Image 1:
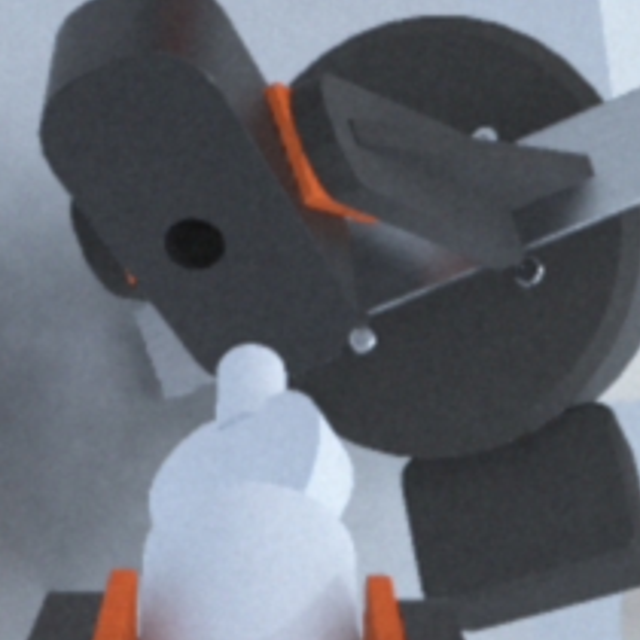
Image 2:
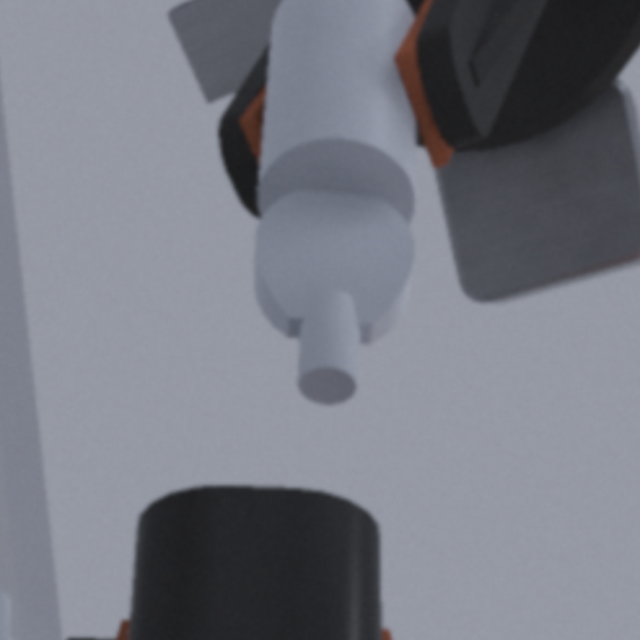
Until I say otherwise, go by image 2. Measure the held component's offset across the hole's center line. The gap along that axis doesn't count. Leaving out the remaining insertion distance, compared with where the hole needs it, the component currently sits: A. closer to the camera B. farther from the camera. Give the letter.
B

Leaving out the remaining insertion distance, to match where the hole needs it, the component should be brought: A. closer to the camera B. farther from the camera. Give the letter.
A

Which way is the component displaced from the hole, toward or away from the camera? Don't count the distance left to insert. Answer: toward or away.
away

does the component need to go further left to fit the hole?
yes

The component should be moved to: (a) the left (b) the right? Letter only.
a

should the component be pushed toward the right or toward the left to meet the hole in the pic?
toward the left

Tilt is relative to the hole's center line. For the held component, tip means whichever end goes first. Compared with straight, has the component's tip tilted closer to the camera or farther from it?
Closer to the camera.

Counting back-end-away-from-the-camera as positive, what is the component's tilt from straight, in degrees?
3 degrees

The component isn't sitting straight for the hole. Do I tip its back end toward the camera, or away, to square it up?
Toward

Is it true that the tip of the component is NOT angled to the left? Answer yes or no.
no
